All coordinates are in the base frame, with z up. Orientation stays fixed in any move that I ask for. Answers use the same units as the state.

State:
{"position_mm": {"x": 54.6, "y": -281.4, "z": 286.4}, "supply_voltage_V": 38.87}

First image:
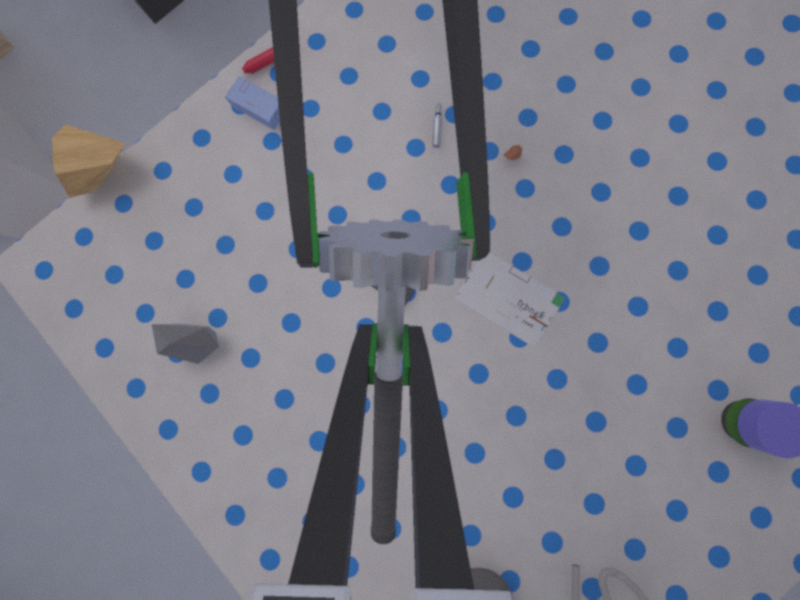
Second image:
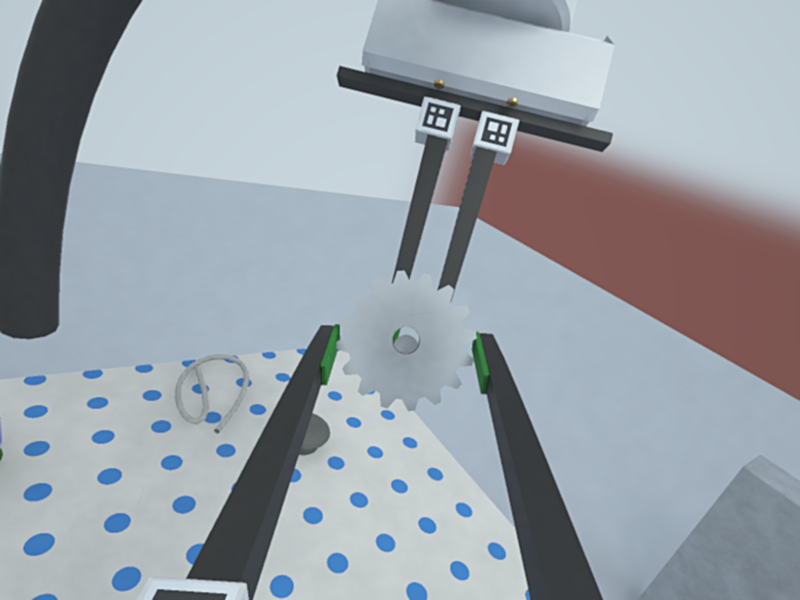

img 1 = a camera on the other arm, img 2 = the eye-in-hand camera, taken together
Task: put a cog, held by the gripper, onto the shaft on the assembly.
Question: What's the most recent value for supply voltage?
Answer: 38.87 V
